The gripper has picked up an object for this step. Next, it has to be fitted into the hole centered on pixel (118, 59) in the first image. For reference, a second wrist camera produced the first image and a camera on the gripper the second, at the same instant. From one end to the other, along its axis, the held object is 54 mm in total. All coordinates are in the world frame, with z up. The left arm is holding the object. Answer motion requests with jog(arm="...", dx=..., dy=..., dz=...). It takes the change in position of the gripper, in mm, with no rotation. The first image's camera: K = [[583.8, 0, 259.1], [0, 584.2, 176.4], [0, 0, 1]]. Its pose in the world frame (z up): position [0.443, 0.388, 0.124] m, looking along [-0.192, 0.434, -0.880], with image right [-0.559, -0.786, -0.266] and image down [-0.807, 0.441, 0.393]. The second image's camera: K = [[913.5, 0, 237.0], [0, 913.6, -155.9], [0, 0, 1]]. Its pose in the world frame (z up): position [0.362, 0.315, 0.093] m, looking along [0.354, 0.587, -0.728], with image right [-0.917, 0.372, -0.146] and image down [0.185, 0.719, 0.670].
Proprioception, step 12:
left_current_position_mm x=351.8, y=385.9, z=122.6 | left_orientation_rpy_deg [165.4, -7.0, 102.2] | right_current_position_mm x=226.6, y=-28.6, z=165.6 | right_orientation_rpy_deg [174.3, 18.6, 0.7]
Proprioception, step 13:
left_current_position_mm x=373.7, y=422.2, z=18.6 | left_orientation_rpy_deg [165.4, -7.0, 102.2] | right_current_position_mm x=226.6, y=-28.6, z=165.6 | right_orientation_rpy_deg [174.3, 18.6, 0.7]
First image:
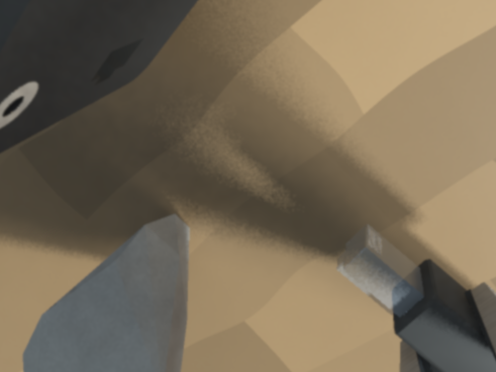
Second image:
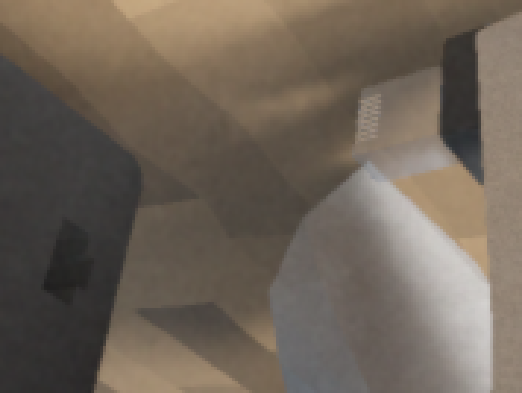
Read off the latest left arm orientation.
[165.4, -7.0, 102.2]
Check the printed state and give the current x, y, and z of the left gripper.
x=373.7, y=422.2, z=18.6
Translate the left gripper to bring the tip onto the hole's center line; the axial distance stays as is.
jog(arm="left", dx=0.1, dy=-0.5, dz=10.9)
